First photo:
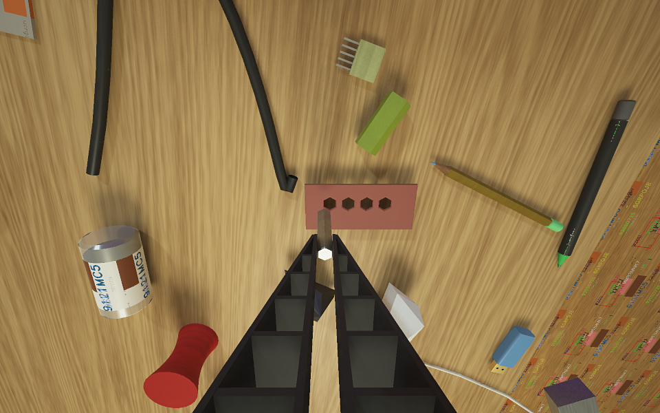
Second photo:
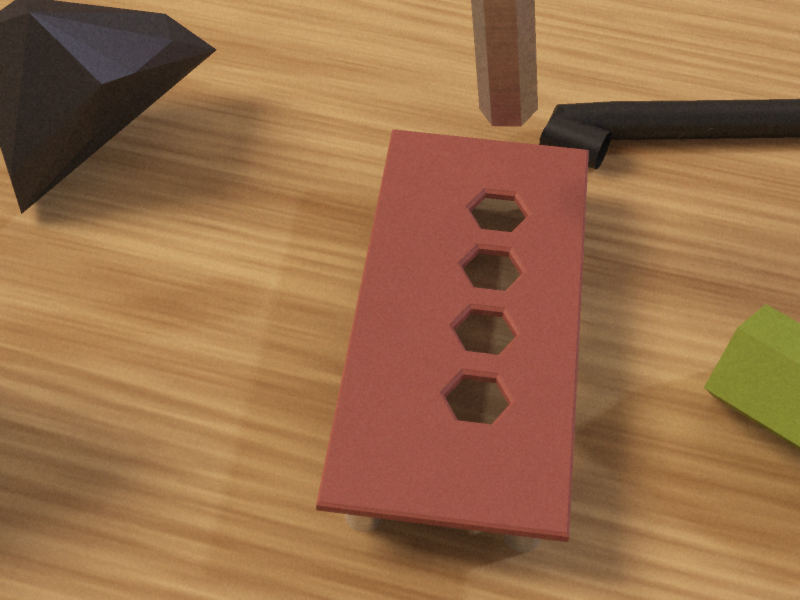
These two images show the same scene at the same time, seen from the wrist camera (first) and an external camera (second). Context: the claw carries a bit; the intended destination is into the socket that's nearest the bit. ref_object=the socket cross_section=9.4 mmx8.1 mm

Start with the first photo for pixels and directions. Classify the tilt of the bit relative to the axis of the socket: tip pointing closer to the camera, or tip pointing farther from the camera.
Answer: closer

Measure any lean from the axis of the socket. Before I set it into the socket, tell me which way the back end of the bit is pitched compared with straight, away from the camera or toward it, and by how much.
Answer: Away from the camera by 7°

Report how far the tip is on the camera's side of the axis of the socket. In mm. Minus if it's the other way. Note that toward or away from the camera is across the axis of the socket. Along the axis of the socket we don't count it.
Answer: -0.1

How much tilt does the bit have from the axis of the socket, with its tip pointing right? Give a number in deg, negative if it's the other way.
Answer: -1

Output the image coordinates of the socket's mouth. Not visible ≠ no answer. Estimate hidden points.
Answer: (329, 204)

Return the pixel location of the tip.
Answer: (324, 214)

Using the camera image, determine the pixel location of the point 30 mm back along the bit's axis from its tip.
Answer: (324, 244)

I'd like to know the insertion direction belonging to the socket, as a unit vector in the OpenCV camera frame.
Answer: [0.00, -0.36, 0.93]

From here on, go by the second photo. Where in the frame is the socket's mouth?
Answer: (498, 209)

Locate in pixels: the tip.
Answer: (508, 111)

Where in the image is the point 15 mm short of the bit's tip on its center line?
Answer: (504, 30)

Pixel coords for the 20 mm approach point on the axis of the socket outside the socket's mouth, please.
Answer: (510, 112)

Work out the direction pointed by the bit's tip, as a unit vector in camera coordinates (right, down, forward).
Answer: [0.10, 0.66, 0.75]

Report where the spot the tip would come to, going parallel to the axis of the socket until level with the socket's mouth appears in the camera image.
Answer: (499, 192)

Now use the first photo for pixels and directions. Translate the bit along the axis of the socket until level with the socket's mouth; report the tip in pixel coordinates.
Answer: (324, 204)

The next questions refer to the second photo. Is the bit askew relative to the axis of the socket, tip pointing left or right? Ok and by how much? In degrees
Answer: right, 7°

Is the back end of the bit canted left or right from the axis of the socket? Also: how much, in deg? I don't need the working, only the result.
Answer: left, 7°
